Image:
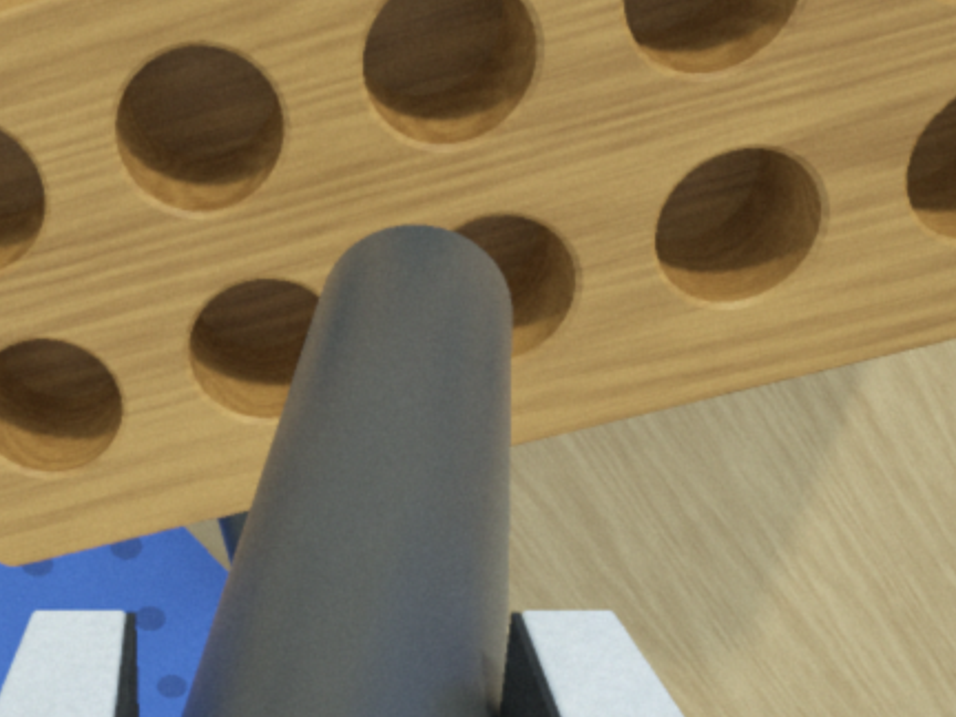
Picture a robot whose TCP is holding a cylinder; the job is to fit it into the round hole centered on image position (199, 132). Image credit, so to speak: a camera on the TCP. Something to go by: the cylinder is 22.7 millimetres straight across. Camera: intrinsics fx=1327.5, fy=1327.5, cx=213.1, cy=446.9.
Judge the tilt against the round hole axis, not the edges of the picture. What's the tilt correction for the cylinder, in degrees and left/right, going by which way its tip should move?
11° left
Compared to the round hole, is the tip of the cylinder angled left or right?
Right.
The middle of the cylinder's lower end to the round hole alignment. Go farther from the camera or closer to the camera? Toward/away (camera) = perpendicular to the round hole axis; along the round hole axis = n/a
Closer
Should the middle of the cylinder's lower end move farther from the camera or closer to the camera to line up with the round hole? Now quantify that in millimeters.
16 mm closer
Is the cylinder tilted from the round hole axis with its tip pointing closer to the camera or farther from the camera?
Farther
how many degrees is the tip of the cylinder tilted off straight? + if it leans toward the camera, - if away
-3°
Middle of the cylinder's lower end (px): (414, 315)
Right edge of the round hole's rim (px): (283, 118)
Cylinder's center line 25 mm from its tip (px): (397, 413)
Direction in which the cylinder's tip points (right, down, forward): [0.20, -0.48, 0.85]
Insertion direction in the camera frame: [0.00, -0.50, 0.86]
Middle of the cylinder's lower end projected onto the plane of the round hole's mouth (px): (384, 218)
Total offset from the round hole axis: 28 mm
